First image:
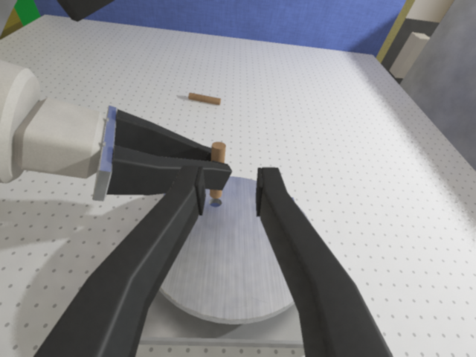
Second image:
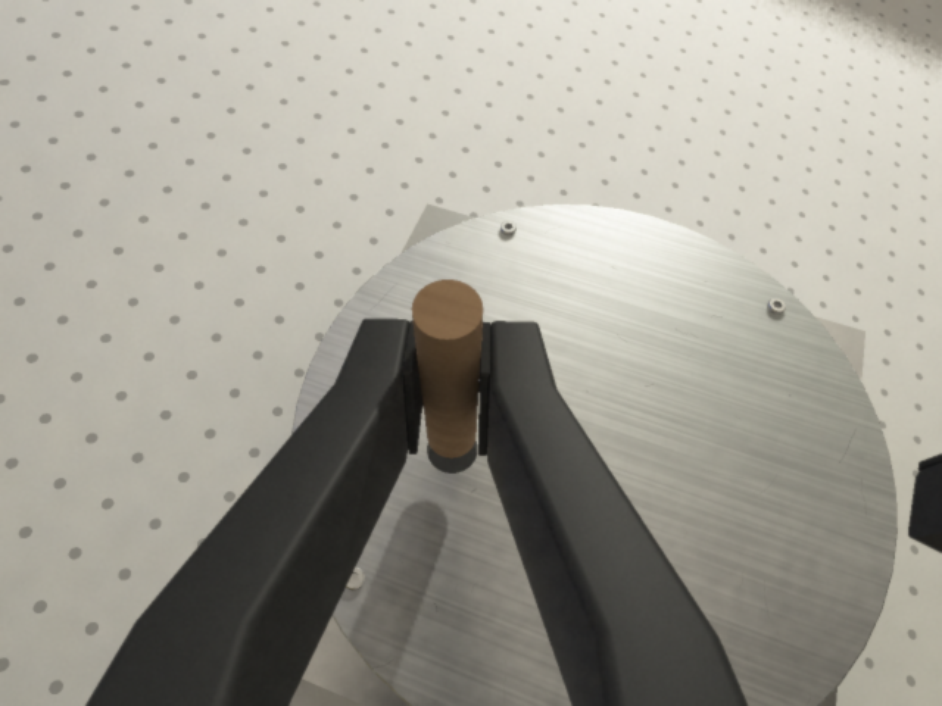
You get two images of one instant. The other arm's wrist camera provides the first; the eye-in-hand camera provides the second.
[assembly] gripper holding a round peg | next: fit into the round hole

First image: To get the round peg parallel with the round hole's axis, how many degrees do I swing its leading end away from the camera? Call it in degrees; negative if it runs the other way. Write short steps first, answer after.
If it were straight, the round peg would be seen about 48° from end-on
It's seen about 48° from end-on
Its tail end leans 48 - 48 = 0°
Final answer: 0
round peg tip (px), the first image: [215, 194]
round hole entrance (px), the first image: [215, 202]
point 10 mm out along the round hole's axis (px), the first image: [216, 194]
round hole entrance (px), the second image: [452, 449]
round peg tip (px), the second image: [451, 434]
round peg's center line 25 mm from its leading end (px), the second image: [450, 384]
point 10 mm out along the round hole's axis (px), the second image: [451, 432]
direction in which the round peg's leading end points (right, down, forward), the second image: [-0.01, 0.49, 0.87]
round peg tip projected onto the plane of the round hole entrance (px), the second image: [452, 450]
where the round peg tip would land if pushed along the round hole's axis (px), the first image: [215, 202]
